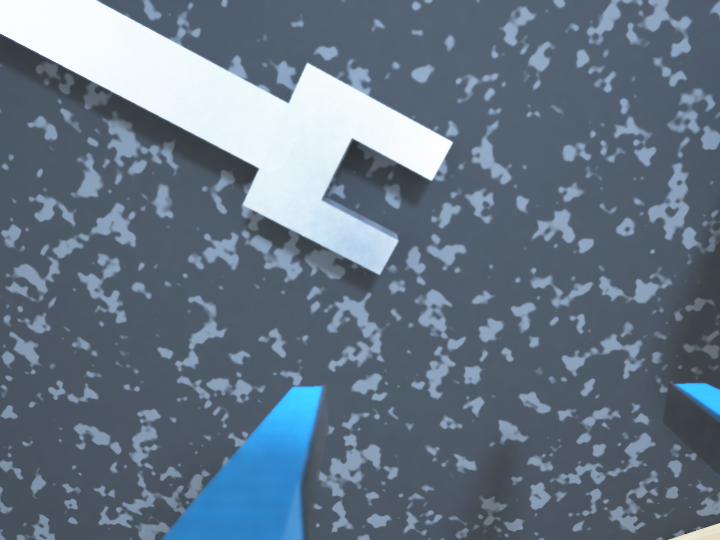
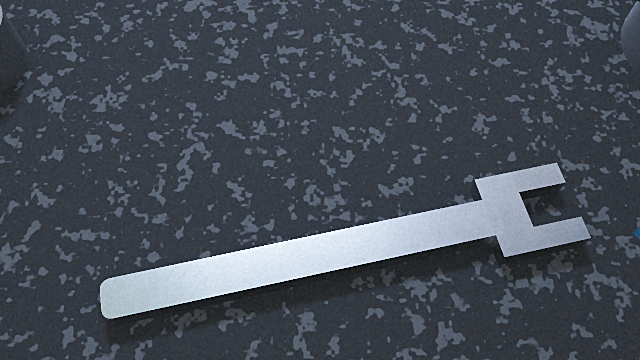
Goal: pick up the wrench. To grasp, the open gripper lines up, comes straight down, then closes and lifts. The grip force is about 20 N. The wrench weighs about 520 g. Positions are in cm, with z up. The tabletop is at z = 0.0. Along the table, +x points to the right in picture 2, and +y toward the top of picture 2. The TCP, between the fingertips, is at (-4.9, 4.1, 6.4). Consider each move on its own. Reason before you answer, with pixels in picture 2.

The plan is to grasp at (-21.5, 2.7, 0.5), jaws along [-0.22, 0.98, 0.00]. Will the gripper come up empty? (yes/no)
Open fingertips: (300, 198) and (330, 326)
Their height above the table: 0.5 cm
Way in: clear.
The fingers overlap it by 0.7 cm from their tips.
Width at the pads: 1.9 cm
Once gripped, the pads press on it head-on.
Weight: about 520 g
Center of mass: (368, 247), 2.8 cm horizontally from the middle of where it's gripped
The pads can hold that.
Answer: no

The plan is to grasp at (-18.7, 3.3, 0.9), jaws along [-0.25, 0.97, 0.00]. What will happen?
Open fingertips: (351, 186) and (391, 312)
Their height above the table: 0.9 cm
Way in: clear.
The fingers overlap it by 0.3 cm from their tips.
Width at the pads: 2.0 cm
Once gripped, the pads press on it head-on.
Weight: about 520 g
Center of mass: (368, 247), 0.1 cm horizontally from the middle of where it's gripped
The pads can hold that.
Answer: It's held firmly, and lifts cleanly.

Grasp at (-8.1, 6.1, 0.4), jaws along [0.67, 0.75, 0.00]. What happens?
Open fingertips: (530, 246) and (600, 158)
Their height above the table: 0.4 cm
Way in: a finger hits the wrench at (540, 244).
Answer: A finger hits the wrench on the way in.

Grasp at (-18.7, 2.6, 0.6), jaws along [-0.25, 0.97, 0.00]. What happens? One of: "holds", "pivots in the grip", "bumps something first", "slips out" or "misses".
Open fingertips: (352, 199) and (392, 326)
Their height above the table: 0.6 cm
Way in: clear.
The fingers overlap it by 0.6 cm from their tips.
Width at the pads: 2.0 cm
Once gripped, the pads press on it head-on.
Weight: about 520 g
Center of mass: (368, 247), 0.1 cm horizontally from the middle of where it's gripped
The pads can hold that.
Answer: holds

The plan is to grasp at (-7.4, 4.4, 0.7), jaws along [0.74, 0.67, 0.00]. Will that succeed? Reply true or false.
Open fingertips: (545, 271) and (628, 188)
Their height above the table: 0.7 cm
Way in: clear.
The fingers overlap it by 0.4 cm from their tips.
They meet a corner or a slope.
That's too steep for friction to hold.
Answer: false
